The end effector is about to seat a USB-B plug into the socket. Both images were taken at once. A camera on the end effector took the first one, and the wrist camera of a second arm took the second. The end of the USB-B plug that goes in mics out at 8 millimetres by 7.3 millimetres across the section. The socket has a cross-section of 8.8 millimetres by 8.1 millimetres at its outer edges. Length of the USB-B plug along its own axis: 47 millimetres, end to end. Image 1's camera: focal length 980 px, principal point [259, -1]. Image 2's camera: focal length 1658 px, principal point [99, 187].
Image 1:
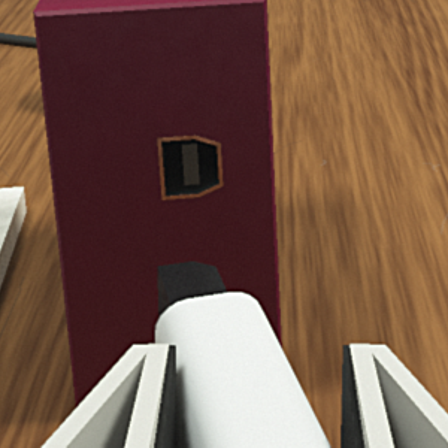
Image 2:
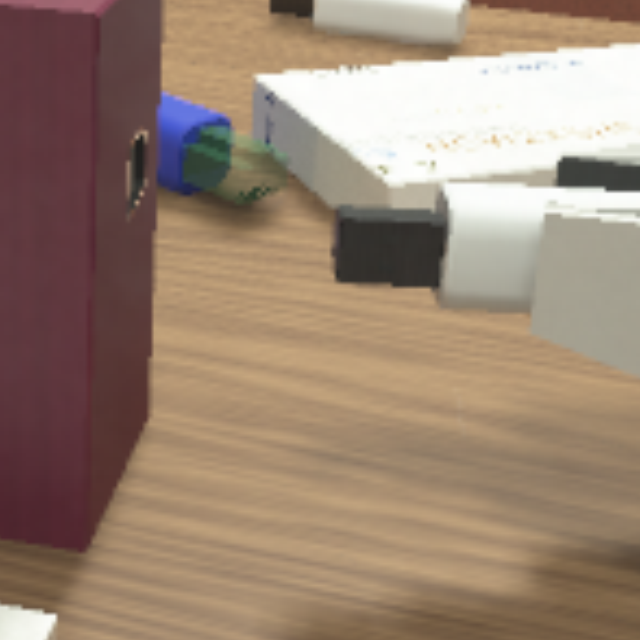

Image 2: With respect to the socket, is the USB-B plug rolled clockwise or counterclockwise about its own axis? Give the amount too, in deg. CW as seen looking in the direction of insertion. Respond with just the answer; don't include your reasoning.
Clockwise, 3°
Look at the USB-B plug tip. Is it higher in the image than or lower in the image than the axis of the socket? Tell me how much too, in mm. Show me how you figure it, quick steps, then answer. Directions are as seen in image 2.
Leading end at [335, 239], socket at [137, 170]
Gap along the axis ≈ 24.2 mm
Pushed straight in, it lands at [133, 215]
Its miss has a component of 45.5 px down in the image
Scale that way ≈ 8.36 px/mm
Offset = 45.5 / 8.36 = 5.4 mm
Answer: Lower, 5.4 mm
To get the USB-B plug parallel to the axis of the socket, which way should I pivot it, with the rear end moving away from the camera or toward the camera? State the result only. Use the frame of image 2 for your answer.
Toward
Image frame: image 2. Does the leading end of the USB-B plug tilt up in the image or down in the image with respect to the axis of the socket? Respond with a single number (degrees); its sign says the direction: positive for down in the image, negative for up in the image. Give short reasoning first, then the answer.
Leading end at [335, 239]
20 mm back along its center line: [508, 249]
If it were straight, that would be at [511, 259]
The difference has a component of 10.1 px up in the image
At about 8.7 px/mm, that's 10.1 / 8.7 = 1.2 mm
Its rear end leans asin(1.2 / 20) = 3° that way, so its leading end points down in the image
Answer: 3
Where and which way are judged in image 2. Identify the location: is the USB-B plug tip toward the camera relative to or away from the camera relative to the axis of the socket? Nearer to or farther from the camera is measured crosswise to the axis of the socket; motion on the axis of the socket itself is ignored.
Away
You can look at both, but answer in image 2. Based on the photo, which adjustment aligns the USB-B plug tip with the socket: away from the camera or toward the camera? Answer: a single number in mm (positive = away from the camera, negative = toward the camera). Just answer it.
-1.0
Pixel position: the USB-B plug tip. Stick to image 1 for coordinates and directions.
[186, 289]
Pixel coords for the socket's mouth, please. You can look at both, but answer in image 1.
[190, 166]
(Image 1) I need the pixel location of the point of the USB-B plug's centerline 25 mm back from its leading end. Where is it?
[238, 422]
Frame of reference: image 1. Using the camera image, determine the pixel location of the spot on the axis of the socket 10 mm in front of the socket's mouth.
[191, 197]
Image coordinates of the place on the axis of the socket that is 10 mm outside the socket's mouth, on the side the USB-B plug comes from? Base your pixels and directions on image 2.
[219, 179]
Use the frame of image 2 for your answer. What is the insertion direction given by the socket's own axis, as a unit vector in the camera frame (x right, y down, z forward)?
[-0.97, -0.11, 0.23]
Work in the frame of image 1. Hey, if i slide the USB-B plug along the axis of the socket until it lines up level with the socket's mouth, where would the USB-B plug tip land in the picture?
[185, 201]
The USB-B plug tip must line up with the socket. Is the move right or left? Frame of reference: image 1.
Right
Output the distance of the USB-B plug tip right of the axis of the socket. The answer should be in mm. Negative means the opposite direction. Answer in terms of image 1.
-1.0
